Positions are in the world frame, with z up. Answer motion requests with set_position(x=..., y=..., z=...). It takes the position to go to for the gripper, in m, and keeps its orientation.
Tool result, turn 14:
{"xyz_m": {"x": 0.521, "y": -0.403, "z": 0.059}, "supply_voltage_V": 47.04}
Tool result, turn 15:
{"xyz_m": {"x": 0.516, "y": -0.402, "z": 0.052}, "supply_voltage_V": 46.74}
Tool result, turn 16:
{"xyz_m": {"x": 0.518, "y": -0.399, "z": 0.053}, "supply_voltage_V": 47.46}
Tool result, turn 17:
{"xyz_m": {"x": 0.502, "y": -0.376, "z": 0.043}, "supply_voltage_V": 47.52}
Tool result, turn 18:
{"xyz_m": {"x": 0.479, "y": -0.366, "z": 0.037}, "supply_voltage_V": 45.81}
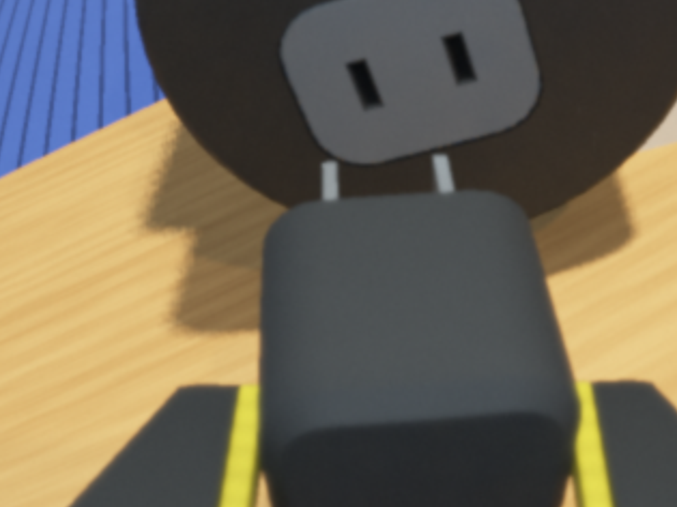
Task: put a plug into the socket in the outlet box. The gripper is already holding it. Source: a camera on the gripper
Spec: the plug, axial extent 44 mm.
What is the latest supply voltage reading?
45.81 V
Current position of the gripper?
{"x": 0.479, "y": -0.366, "z": 0.037}
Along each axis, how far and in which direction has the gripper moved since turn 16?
{"x": -0.039, "y": 0.033, "z": -0.016}
